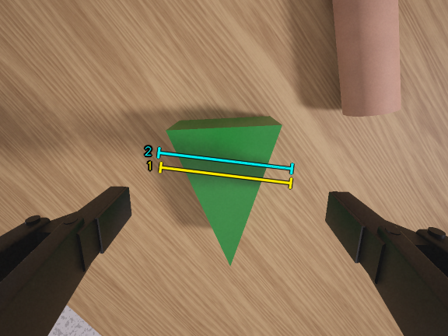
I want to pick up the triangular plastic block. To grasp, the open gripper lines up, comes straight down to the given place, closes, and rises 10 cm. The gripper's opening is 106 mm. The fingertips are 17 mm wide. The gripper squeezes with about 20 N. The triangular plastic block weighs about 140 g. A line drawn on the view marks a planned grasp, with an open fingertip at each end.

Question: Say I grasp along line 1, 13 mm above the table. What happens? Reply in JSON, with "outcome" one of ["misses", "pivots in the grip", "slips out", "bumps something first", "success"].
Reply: {"outcome": "success"}
